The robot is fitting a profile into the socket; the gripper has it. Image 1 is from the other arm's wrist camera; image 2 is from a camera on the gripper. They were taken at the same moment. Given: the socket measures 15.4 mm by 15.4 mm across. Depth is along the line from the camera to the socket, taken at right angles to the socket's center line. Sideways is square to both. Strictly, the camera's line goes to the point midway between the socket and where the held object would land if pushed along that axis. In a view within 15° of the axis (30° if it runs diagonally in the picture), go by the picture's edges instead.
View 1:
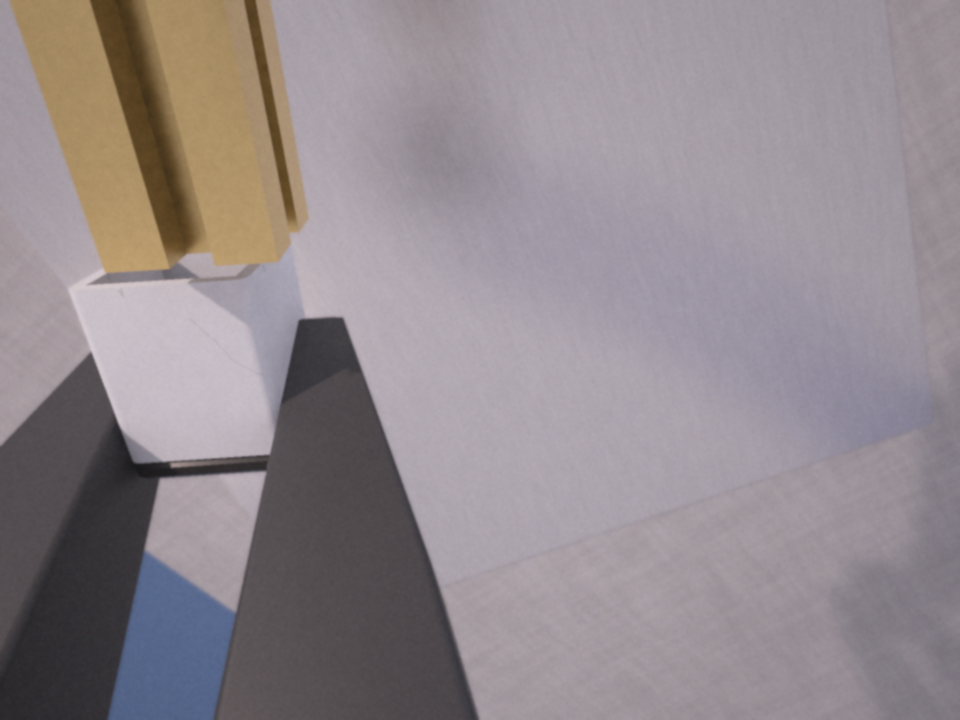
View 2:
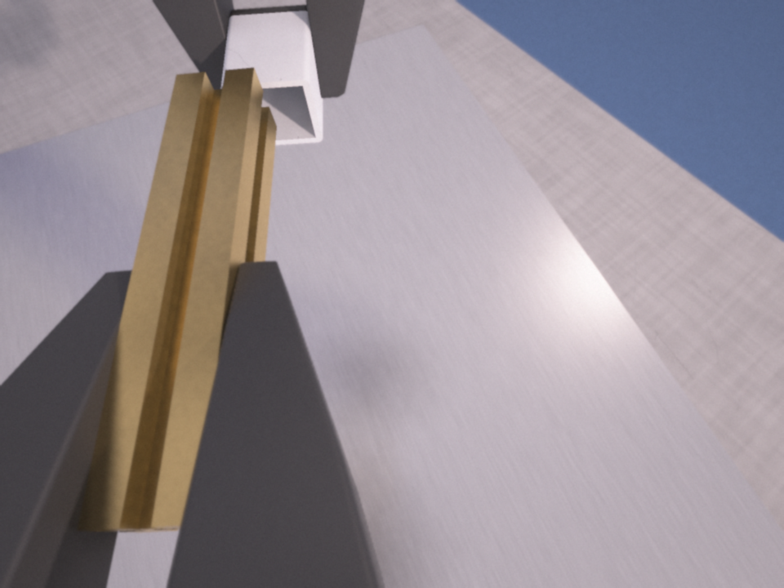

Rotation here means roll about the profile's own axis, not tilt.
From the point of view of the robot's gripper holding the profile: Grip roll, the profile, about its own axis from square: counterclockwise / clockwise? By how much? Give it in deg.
counterclockwise, 2°

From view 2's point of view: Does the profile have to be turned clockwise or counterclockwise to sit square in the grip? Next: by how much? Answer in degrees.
clockwise, 2°

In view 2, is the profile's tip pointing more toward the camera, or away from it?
away
